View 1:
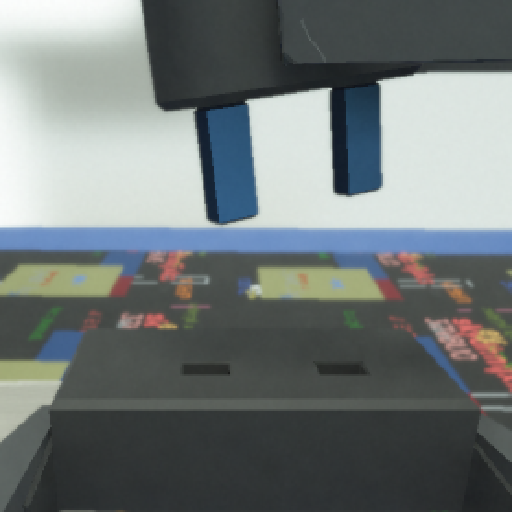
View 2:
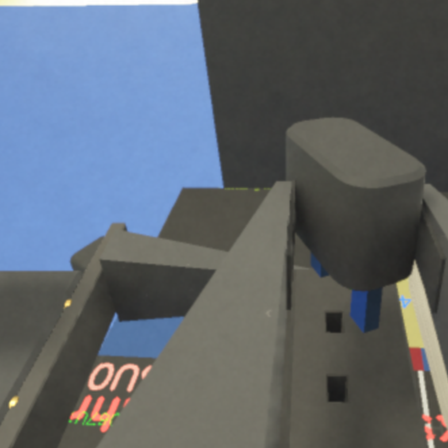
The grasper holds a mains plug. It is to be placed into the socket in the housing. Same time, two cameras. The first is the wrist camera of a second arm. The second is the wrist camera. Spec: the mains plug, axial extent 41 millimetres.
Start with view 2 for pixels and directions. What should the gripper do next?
Swing the mains plug's tail end 8 degrees toward the camera, pivoting on its leading end. Turn it 25 degrees clockwise, as seen from its tail end. Shift the mains plug 2 mm away from the camera. Then guide it straight in.

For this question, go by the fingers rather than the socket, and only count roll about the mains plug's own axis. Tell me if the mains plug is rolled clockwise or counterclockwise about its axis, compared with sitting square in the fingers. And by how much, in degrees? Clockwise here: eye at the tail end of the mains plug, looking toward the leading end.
25 degrees counterclockwise
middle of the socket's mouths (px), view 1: [273, 367]
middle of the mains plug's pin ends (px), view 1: [297, 206]
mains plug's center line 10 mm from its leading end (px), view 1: [293, 135]
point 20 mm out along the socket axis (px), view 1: [280, 245]
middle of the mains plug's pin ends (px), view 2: [341, 295]
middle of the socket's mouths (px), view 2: [336, 352]
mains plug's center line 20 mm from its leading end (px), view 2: [345, 227]
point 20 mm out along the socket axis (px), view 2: [339, 303]
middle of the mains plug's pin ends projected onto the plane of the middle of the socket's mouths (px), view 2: [337, 359]
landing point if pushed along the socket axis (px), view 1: [287, 367]
